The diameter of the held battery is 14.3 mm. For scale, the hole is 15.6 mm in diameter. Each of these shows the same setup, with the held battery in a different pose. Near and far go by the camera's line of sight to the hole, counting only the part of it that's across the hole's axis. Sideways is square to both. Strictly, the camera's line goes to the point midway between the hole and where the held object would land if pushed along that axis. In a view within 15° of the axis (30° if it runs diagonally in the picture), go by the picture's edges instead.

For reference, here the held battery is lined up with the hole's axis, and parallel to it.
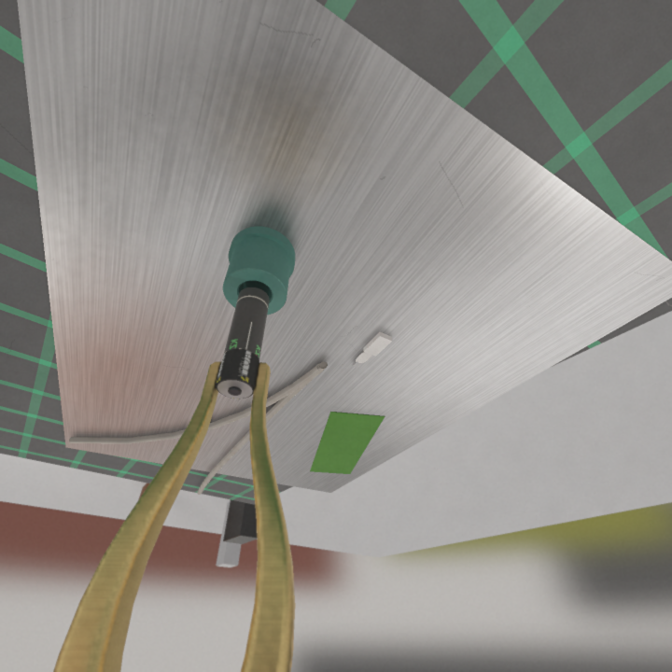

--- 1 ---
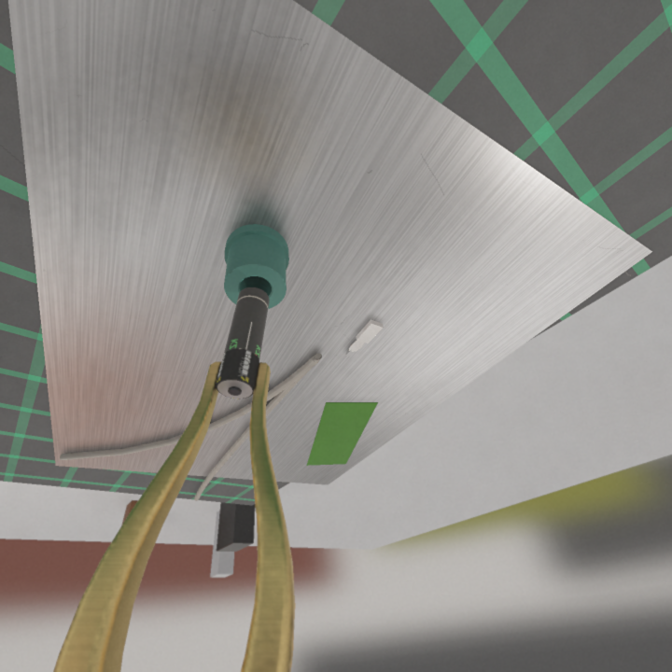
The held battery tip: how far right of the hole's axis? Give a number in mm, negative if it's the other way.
-0.5
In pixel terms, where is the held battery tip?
[254, 298]
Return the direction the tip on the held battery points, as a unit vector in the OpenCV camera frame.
[0.00, -0.76, 0.64]

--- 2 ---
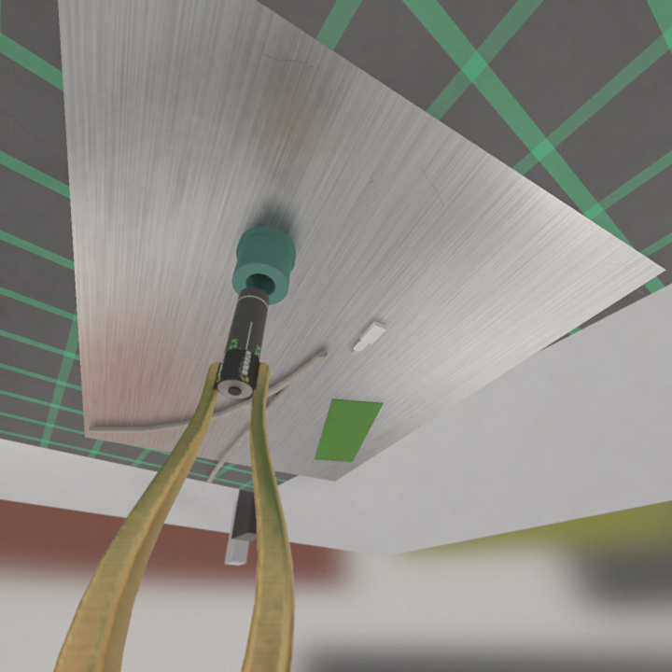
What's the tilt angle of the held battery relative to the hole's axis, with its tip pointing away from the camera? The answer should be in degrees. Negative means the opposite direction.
0
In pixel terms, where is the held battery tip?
[254, 298]
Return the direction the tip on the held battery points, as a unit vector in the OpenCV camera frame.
[0.00, -0.76, 0.64]

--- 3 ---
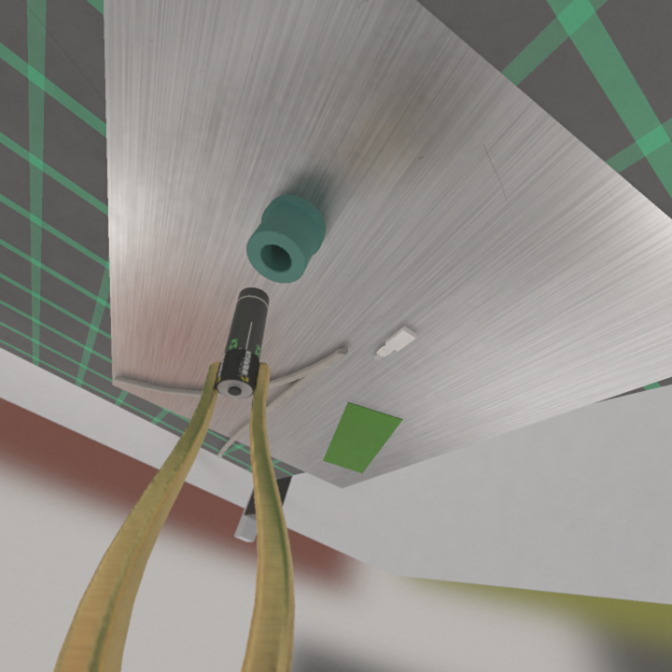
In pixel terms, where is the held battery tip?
[254, 298]
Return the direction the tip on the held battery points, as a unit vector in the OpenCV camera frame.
[0.00, -0.76, 0.64]

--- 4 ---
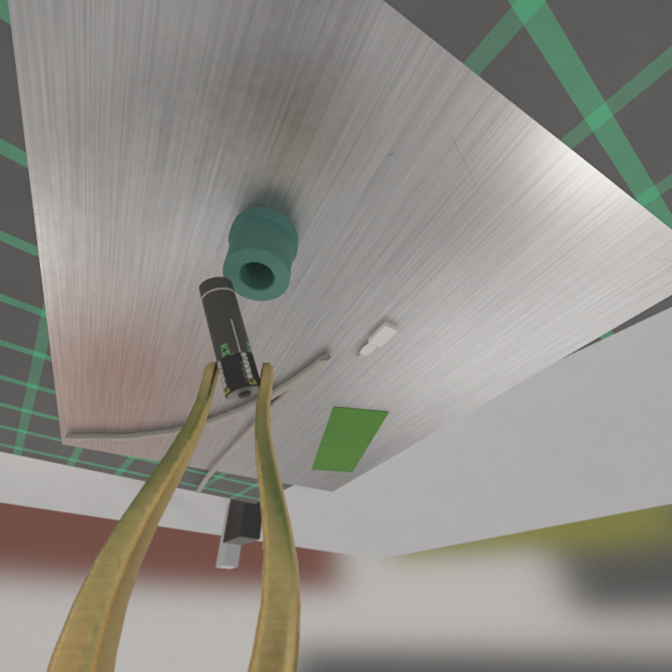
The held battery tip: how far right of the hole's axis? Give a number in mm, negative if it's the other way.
-15.7
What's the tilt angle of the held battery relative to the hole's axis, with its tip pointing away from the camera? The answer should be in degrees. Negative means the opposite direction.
-10
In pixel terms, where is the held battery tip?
[215, 286]
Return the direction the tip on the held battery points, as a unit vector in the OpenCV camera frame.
[-0.33, -0.88, 0.35]
